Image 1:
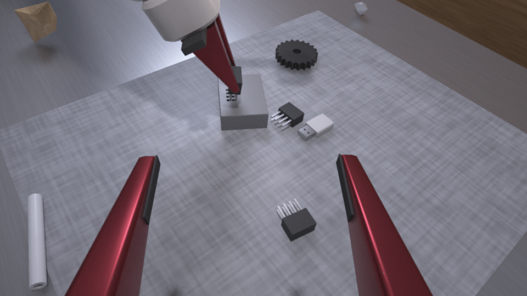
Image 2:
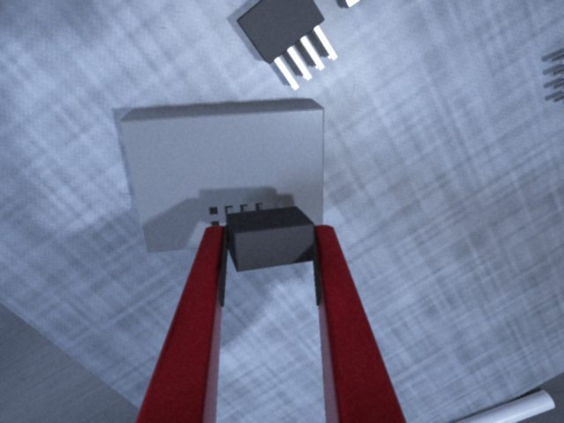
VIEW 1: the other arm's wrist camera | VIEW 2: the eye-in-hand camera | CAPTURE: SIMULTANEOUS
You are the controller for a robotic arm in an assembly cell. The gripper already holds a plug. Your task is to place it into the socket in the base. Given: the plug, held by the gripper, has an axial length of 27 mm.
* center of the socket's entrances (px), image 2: (237, 216)
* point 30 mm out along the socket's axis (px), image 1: (229, 69)
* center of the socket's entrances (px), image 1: (230, 94)
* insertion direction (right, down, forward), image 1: [-0.05, 0.66, 0.75]
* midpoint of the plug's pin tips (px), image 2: (254, 214)
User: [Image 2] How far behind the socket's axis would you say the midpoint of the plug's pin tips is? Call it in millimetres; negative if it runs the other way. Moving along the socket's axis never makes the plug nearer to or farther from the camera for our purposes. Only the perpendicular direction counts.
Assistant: -1.8
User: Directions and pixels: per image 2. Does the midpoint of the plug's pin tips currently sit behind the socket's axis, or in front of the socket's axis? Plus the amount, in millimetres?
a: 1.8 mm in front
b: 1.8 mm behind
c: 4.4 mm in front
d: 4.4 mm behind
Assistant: a
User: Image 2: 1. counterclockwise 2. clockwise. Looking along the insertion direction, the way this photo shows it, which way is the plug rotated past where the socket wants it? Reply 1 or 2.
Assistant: 2
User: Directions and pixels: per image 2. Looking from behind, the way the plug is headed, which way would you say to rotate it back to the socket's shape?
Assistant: Counterclockwise.
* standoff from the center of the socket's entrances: 5.0 mm
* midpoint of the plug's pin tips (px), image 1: (232, 94)
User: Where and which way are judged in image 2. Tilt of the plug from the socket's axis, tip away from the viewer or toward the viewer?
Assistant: away
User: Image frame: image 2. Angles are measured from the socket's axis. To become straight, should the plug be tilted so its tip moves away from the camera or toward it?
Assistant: It should be tilted so its tip moves toward the camera.
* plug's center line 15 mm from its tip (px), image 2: (265, 231)
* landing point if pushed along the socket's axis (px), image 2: (252, 208)
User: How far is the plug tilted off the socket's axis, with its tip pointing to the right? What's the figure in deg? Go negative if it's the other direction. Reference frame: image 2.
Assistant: -8.0
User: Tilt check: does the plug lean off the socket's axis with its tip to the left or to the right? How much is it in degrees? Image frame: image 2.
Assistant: 8.0° left
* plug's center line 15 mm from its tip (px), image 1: (234, 83)
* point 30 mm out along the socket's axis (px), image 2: (243, 263)
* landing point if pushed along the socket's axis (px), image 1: (232, 98)
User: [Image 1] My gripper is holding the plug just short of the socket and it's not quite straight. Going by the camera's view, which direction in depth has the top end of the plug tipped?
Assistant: Toward the camera
